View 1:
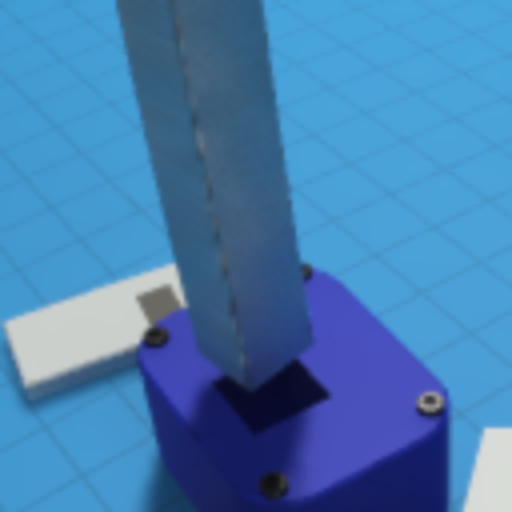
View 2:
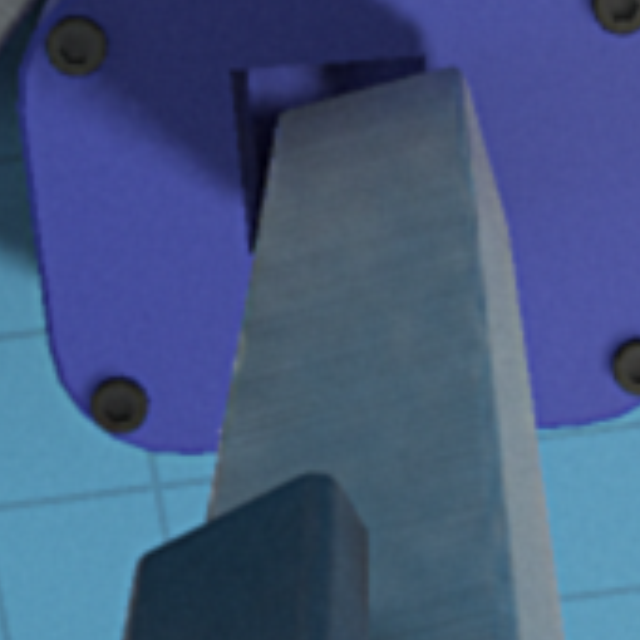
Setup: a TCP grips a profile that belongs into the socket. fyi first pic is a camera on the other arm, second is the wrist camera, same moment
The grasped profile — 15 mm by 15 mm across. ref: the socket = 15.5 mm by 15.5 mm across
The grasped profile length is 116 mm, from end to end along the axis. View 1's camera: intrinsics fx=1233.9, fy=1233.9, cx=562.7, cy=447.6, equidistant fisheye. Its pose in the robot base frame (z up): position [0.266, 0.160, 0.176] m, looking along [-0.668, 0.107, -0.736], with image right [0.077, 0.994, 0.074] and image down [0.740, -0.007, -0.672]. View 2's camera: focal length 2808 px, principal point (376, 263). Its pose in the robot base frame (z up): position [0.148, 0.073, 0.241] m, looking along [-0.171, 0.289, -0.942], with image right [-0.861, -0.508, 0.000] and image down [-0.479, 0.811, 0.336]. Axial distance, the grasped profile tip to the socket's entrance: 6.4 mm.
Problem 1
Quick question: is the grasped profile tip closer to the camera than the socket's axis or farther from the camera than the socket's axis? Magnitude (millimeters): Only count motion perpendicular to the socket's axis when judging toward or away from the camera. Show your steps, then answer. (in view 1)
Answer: View 1: tip at (255, 346), socket at (270, 389)
View 2: tip at (394, 179), socket at (335, 155)
Let g be the gap along the axis, d the offset away from view 1's camera, and s the offset to the right in view 1
s ≈ -1.7 mm
In view 1 it looks 7.6 mm out along the axis: 0.71 g + 0.7 d = 7.6
In view 2 it looks 4.7 mm across the axis (right is positive): 0.96 d - 0.29 s = 4.7
Solving: g = 6.4 mm, d = 4.4 mm
So: 4.4 mm farther

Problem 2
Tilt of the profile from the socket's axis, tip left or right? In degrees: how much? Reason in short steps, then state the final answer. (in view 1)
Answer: Tip at (255, 346)
50 mm back along its center line: (206, 103)
If it were straight, that would be at (225, 94)
The difference has a component of 19.4 px left
At about 6.89 px/mm, that's 19.4 / 6.89 = 2.8 mm
Its tail end leans asin(2.8 / 50) = 3° that way, so its tip points right
So: 3° right

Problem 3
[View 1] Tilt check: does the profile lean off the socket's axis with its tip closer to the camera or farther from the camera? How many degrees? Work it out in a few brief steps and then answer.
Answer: Tip at (255, 346)
50 mm back along its center line: (206, 103)
If it were straight, that would be at (225, 94)
The difference has a component of 5.2 px closer to the camera
At about 3.52 px/mm, that's 5.2 / 3.52 = 1.5 mm
Its tail end leans asin(1.5 / 50) = 2° that way, so its tip points farther from the camera
So: 2° farther

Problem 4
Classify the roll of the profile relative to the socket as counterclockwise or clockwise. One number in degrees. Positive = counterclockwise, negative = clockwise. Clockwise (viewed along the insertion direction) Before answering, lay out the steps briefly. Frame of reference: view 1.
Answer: Across its tip, its midline runs from (222, 371) to (287, 322)
Matched to the socket, that would run from (217, 366) to (292, 327)
So it's rolled about 11° counterclockwise
So: 11
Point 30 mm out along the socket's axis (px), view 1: (253, 252)
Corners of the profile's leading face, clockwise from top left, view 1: (195, 350), (259, 303), (316, 342), (251, 392)
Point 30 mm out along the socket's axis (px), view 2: (329, 283)
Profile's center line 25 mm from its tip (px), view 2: (393, 268)
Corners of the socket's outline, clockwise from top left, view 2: (230, 70), (424, 55), (438, 239), (248, 253)
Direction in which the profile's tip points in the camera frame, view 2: [0.01, -0.28, 0.96]
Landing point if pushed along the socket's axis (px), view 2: (393, 154)
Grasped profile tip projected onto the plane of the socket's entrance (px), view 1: (259, 373)

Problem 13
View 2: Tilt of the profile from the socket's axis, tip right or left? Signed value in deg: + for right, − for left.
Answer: 1
